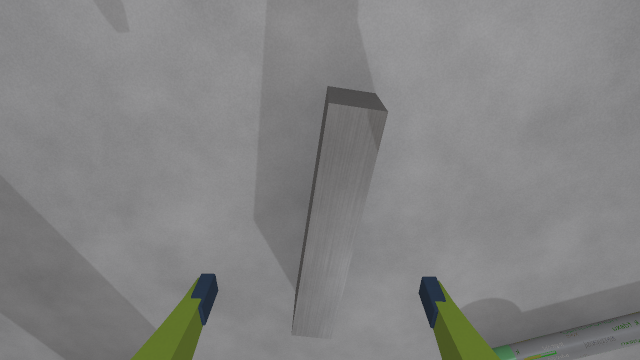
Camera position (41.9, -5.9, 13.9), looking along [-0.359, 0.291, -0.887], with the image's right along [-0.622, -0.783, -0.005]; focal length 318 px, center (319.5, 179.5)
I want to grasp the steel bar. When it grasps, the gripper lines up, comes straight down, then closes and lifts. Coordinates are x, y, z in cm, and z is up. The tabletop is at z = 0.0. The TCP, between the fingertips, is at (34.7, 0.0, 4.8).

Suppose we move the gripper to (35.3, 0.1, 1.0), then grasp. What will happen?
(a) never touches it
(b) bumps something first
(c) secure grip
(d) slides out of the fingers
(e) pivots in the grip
c

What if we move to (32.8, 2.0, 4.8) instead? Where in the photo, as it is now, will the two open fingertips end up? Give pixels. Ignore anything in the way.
(219, 329) and (402, 331)

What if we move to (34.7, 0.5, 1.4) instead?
(231, 234) and (392, 236)

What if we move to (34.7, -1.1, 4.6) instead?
(238, 264) and (443, 267)

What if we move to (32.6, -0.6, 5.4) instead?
(262, 319) and (465, 321)
